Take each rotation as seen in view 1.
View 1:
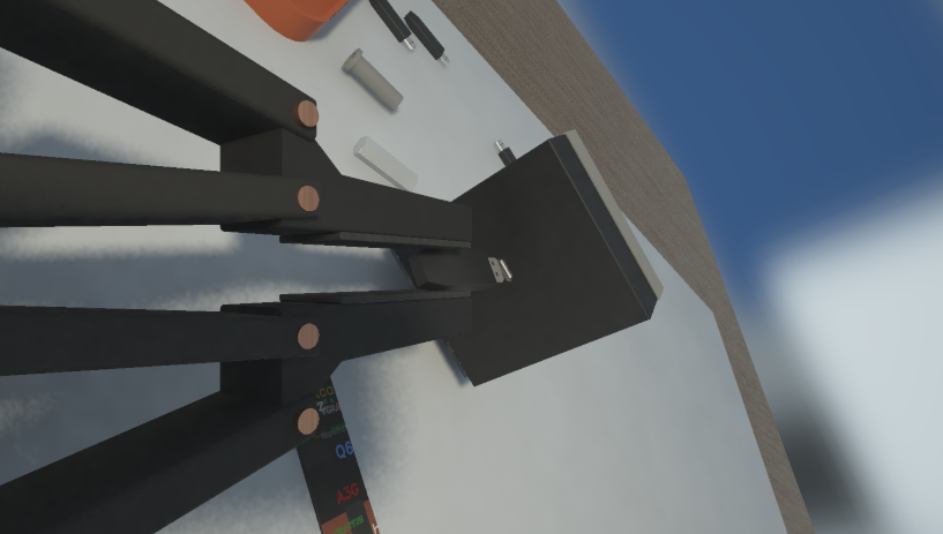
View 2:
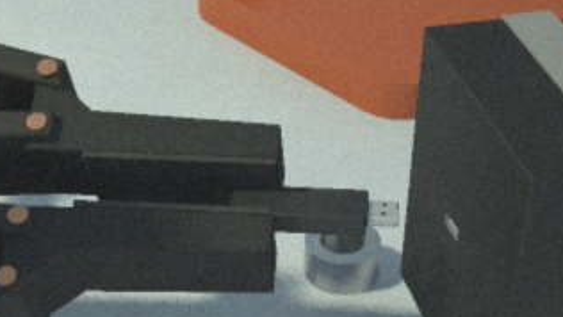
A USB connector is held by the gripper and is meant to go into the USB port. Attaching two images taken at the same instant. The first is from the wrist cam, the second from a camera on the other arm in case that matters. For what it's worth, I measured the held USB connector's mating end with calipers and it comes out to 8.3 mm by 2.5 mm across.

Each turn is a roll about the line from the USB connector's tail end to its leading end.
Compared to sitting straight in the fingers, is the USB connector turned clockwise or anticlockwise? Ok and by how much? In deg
24° anticlockwise
